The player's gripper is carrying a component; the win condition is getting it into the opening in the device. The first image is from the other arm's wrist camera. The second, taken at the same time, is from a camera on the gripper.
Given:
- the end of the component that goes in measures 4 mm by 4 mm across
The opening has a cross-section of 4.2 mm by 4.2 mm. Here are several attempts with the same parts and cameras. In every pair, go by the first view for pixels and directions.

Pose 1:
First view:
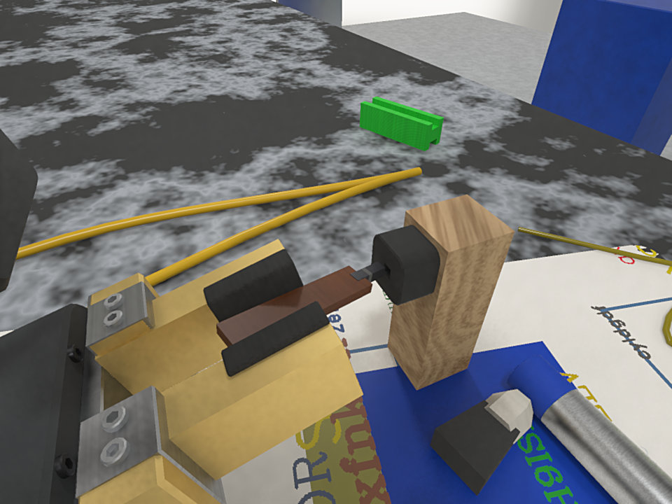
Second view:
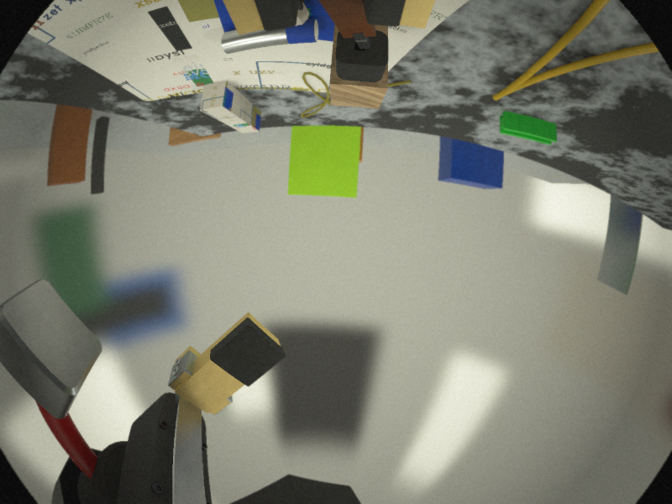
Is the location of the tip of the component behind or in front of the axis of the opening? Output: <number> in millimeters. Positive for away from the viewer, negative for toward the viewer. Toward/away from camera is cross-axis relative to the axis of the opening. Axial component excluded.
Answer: 1
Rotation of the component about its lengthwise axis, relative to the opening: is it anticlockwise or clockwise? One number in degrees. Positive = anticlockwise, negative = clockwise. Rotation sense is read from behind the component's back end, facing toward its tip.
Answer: 0
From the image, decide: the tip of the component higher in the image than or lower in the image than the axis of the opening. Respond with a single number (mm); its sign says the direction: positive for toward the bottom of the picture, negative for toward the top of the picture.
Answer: -1
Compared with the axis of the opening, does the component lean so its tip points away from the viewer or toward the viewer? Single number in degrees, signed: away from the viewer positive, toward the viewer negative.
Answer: 17
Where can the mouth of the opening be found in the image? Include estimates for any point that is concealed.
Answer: (386, 270)
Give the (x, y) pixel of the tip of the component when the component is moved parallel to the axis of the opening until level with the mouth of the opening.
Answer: (384, 267)

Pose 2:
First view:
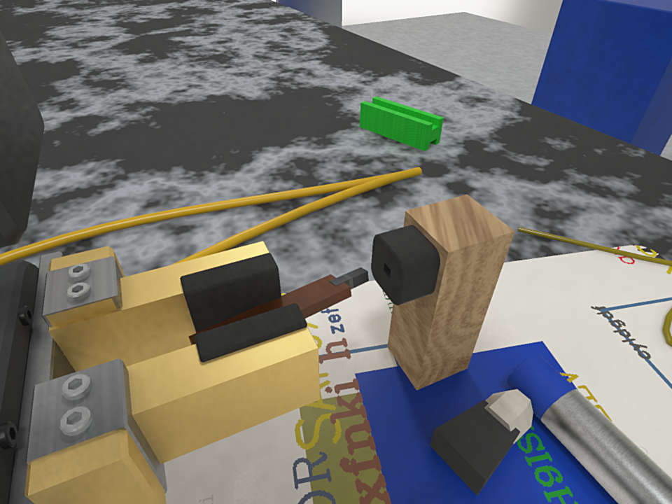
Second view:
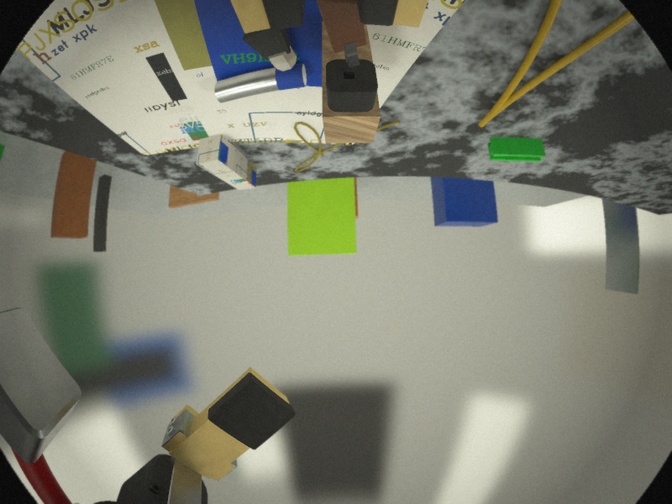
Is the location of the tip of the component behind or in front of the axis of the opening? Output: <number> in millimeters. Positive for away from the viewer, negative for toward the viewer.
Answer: 0
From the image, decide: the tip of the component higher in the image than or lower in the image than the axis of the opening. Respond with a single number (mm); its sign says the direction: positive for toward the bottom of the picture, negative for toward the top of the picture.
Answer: -1
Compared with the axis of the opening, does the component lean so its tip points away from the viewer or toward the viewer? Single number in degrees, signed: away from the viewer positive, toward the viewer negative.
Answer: 8
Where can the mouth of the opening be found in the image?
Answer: (386, 270)
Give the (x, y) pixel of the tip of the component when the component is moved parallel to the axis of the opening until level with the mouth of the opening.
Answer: (385, 267)

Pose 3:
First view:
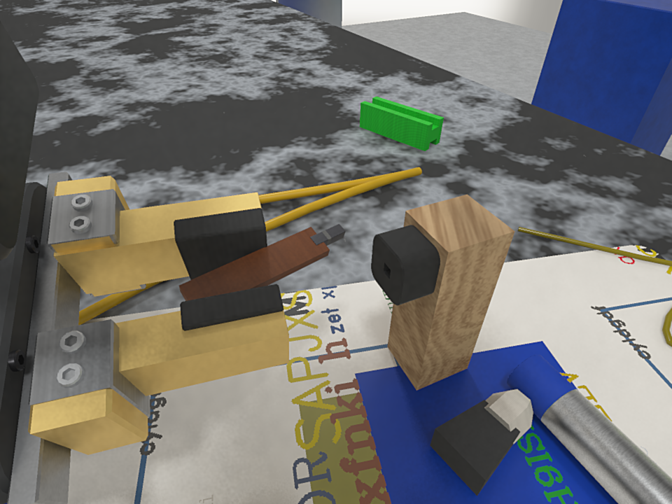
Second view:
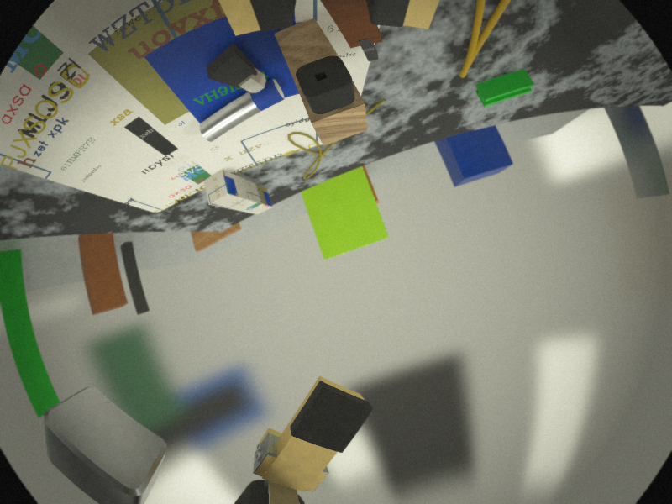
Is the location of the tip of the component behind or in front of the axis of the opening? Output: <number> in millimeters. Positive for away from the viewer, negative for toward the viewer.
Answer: 12
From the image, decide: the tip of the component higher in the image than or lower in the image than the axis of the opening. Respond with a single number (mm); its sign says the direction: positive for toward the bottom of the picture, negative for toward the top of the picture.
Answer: -18
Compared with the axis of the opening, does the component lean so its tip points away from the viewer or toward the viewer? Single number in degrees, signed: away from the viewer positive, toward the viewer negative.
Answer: 10
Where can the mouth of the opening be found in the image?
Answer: (386, 270)
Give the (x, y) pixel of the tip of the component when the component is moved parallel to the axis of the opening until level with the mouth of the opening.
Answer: (359, 225)

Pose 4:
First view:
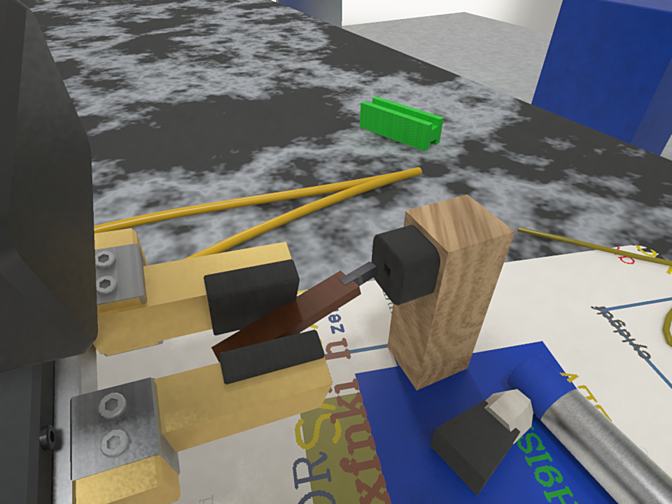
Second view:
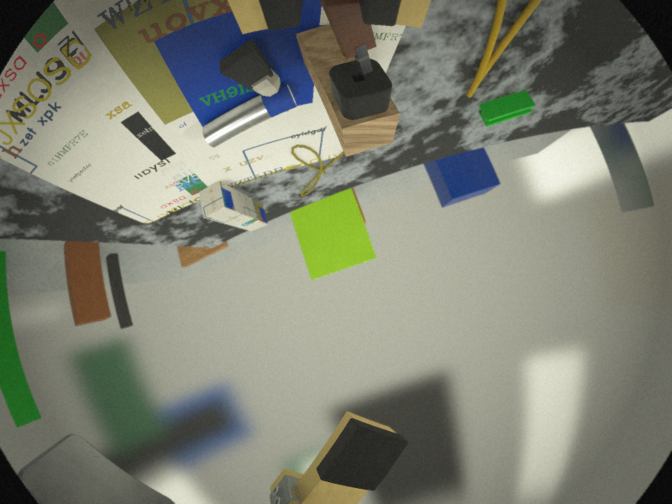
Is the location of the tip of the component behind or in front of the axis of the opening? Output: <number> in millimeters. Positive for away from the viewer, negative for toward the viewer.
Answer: 2
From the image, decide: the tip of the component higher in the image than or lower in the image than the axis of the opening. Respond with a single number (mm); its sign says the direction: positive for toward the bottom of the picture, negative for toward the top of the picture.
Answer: -2
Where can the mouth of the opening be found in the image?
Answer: (386, 270)
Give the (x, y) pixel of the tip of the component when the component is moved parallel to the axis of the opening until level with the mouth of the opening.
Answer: (383, 265)
